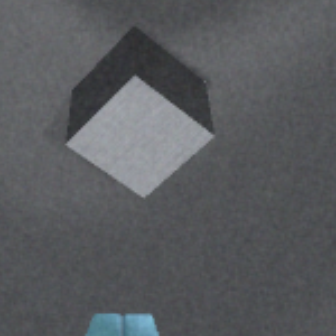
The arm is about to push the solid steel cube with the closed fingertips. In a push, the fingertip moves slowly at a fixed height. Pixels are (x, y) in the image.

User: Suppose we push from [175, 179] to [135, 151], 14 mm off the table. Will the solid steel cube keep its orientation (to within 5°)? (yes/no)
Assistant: no
